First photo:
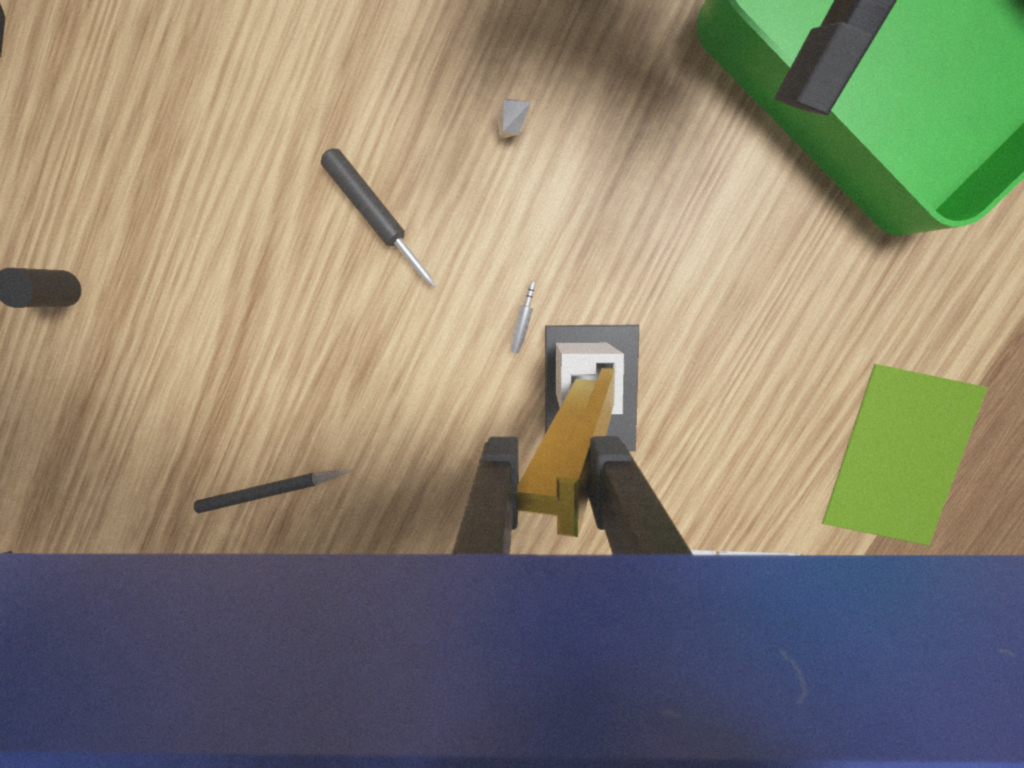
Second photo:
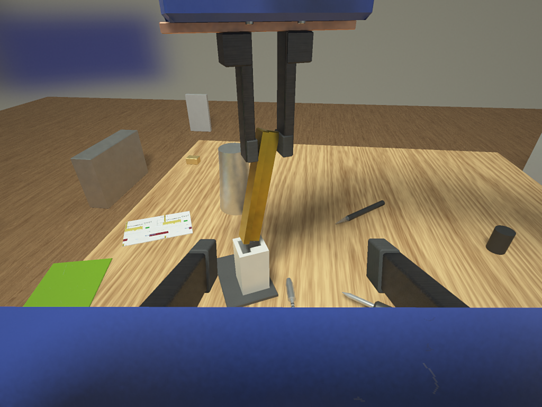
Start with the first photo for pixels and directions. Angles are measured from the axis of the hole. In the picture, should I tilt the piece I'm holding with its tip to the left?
Yes
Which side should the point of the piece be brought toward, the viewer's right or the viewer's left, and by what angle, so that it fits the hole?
The viewer's left, 14.3°
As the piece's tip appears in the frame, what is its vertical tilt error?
Tip tilted up
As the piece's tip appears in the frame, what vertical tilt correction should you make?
Tip tilted down
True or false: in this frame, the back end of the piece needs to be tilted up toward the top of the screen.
True
